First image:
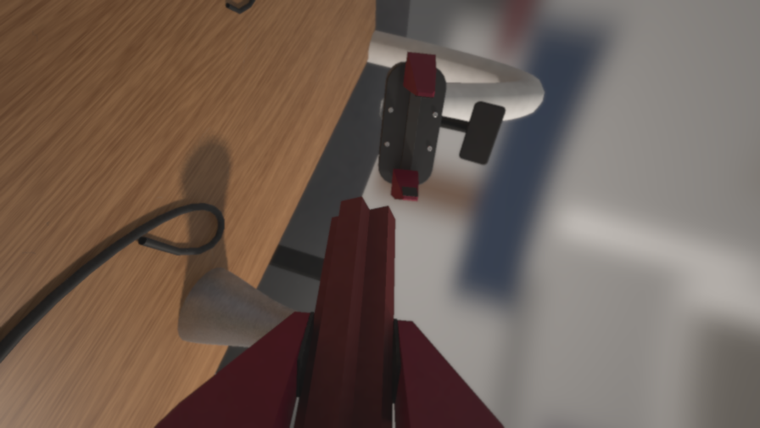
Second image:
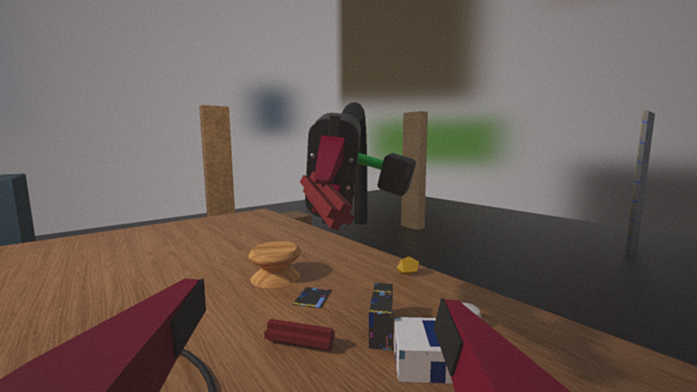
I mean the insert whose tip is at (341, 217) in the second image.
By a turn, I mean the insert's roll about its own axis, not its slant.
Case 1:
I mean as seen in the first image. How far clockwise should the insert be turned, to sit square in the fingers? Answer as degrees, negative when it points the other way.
26
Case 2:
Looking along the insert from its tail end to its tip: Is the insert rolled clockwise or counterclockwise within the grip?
Counterclockwise
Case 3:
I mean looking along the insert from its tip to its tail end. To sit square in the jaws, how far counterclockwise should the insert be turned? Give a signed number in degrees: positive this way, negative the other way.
26
